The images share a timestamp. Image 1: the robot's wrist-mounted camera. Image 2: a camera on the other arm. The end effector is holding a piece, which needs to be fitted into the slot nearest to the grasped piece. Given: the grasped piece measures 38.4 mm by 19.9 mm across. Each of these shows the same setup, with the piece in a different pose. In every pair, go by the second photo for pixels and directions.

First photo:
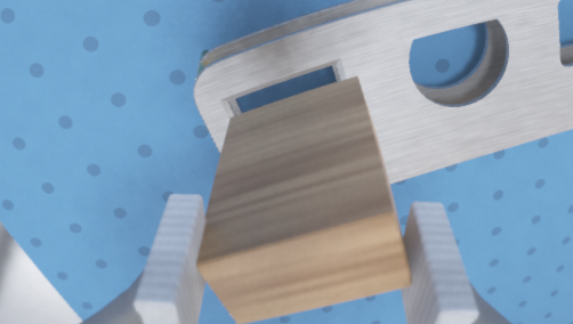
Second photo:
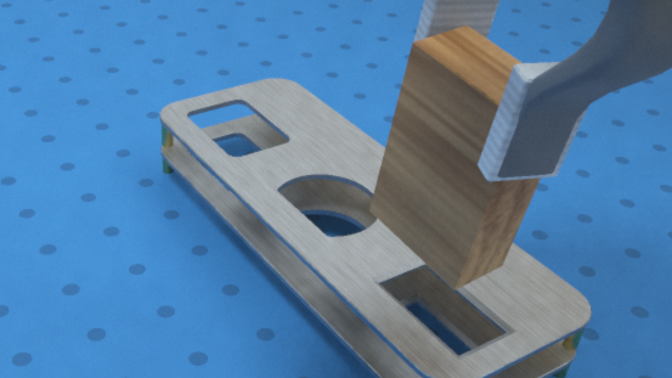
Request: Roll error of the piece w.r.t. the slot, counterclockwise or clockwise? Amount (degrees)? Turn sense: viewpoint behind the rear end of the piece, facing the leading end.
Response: counterclockwise, 3°
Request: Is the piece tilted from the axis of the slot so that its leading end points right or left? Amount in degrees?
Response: left, 5°
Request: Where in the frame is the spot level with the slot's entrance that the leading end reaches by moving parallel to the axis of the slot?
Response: (418, 305)

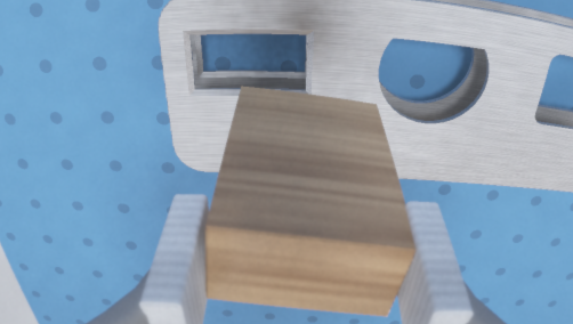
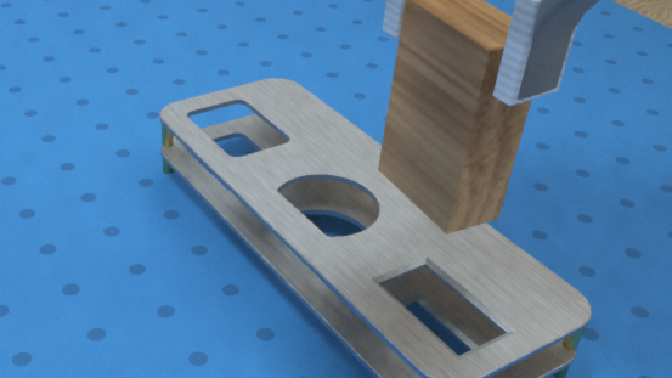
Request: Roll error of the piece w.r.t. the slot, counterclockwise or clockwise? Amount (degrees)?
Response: clockwise, 6°
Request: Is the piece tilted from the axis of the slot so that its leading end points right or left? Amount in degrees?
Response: 0°
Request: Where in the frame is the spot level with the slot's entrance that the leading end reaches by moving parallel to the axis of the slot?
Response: (420, 264)

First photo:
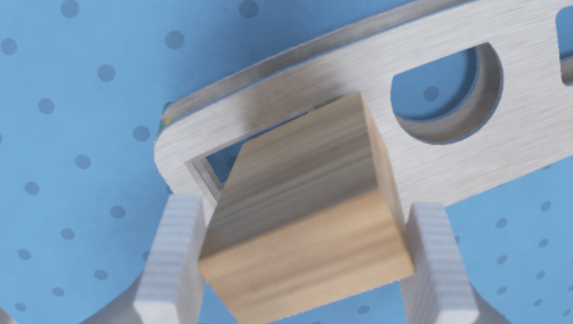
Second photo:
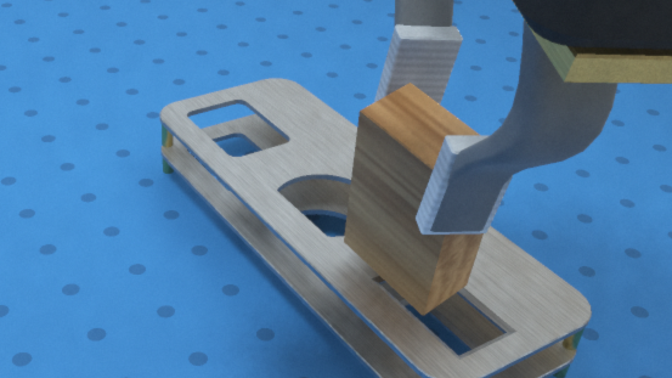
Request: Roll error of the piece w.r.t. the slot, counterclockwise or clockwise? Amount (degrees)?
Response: counterclockwise, 5°
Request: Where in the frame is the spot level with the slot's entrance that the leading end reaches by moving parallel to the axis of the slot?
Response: (401, 276)

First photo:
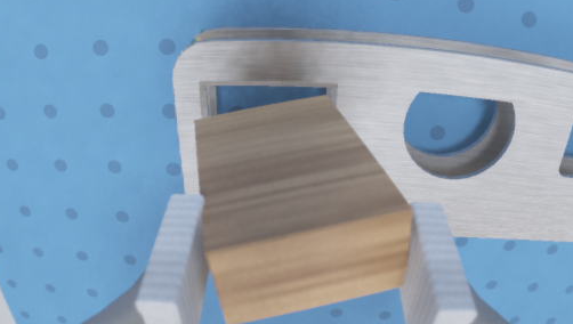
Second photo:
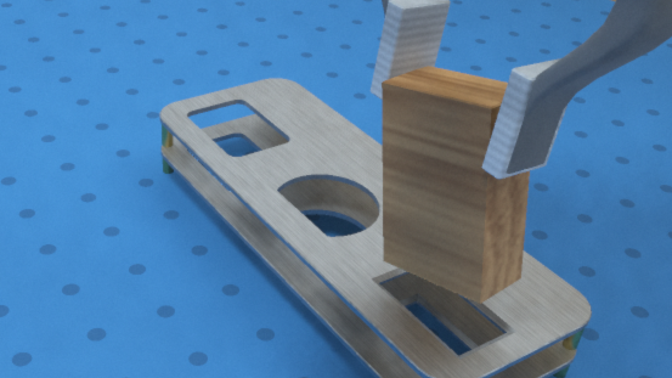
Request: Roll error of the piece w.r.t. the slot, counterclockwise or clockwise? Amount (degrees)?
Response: counterclockwise, 8°
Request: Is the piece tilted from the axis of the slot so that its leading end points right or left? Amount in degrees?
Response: right, 10°
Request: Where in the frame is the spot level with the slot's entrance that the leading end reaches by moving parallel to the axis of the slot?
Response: (441, 304)
